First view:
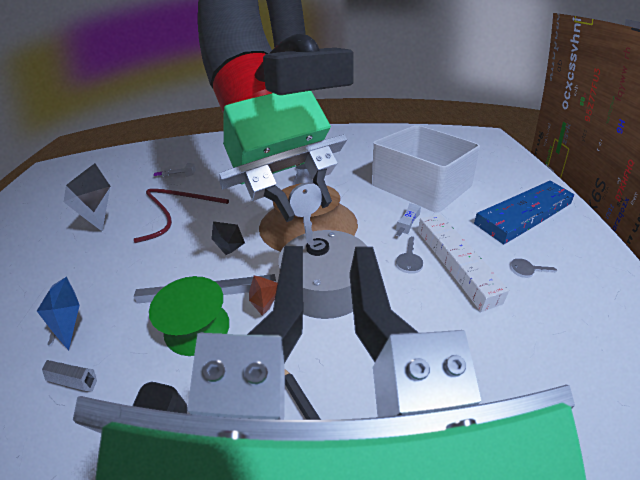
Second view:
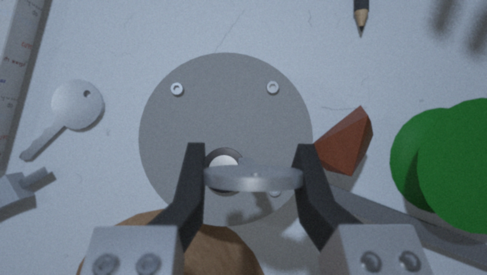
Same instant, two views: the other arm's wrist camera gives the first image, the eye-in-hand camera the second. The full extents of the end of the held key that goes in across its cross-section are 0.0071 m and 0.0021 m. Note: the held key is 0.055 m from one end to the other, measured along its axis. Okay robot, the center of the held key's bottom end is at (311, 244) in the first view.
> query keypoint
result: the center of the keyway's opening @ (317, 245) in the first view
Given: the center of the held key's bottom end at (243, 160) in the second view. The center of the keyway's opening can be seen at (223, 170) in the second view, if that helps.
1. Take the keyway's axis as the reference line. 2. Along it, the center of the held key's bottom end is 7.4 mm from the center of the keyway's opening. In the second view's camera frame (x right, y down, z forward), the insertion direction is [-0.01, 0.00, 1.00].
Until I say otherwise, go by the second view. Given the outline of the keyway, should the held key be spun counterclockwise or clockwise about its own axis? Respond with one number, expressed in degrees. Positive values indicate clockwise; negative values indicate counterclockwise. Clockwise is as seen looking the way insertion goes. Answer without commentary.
-2

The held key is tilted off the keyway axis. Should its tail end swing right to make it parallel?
no

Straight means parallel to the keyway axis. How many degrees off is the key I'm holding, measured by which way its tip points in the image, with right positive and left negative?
-3°

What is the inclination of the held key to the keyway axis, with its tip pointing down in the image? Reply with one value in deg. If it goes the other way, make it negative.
-1

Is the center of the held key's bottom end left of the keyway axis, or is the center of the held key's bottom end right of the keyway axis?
right

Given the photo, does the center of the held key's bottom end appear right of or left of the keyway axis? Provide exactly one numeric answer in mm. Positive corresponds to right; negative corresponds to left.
8

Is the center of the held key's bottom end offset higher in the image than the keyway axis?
yes

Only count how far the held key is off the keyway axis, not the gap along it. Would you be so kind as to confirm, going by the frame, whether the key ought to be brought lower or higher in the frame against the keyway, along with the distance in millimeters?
Lower, 5 mm
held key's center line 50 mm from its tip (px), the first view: (304, 190)
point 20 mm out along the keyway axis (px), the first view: (316, 225)
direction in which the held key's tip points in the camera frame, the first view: [0.09, 0.79, 0.61]
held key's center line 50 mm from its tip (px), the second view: (255, 180)
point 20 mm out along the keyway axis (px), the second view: (220, 176)
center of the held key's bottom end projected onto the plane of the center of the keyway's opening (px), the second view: (242, 158)
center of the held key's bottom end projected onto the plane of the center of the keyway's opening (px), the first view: (312, 251)
